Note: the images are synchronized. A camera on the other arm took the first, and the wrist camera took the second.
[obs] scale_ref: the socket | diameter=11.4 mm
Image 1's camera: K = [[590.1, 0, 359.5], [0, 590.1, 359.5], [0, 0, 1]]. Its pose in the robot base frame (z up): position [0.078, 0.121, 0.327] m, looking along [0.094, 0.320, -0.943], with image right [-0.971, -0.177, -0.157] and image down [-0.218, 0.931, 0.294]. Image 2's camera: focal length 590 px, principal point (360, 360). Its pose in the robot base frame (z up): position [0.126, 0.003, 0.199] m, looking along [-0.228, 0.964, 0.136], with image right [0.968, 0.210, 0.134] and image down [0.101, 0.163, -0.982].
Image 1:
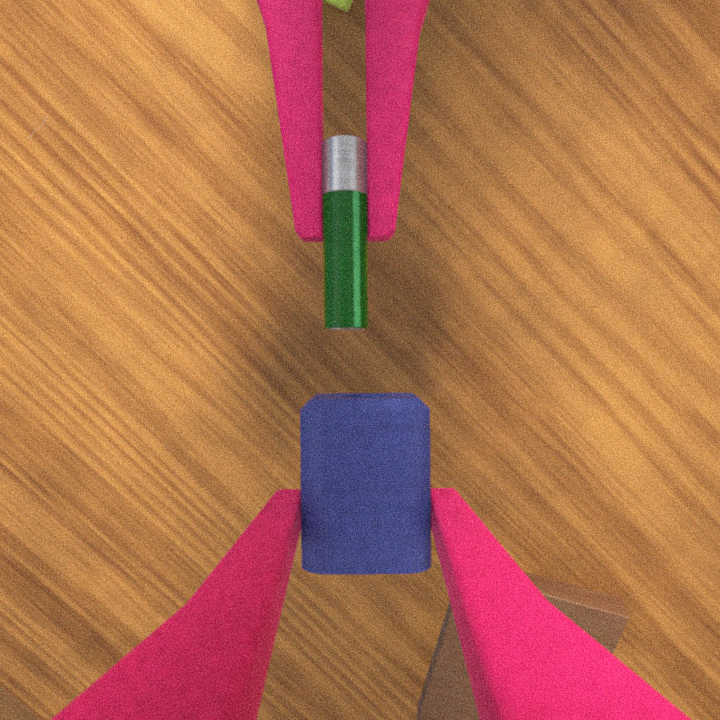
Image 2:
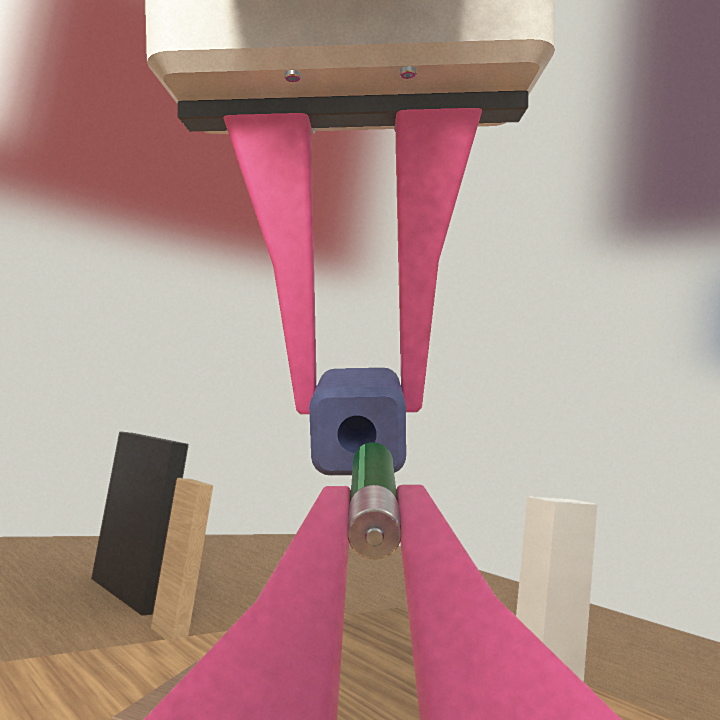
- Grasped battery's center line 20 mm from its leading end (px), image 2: (373, 488)
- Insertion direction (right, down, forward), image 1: [0.01, 1.00, 0.00]
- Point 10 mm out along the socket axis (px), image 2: (356, 444)
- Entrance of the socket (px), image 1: (365, 395)
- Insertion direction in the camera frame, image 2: [0.01, -0.15, 0.99]
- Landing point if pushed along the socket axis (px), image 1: (346, 395)
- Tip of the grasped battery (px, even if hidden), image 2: (372, 461)
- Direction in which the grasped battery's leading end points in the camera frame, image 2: [0.01, -0.15, 0.99]
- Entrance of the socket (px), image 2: (357, 434)
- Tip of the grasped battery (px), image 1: (346, 329)
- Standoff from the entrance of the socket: 15.5 mm
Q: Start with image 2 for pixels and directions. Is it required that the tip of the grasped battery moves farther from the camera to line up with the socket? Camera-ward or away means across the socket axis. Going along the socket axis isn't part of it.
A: No
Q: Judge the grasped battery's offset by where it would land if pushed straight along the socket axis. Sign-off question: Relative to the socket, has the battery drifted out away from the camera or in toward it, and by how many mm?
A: Out away from the camera, 2.7 mm
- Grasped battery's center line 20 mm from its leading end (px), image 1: (345, 244)
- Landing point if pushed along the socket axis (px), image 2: (372, 443)
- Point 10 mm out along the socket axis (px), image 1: (365, 352)
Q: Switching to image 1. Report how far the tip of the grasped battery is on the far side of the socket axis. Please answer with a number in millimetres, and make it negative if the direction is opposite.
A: 3.0
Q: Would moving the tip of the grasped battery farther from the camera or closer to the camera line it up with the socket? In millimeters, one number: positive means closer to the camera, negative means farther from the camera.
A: 3.0
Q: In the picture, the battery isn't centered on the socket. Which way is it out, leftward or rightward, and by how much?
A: Leftward, 4.4 mm
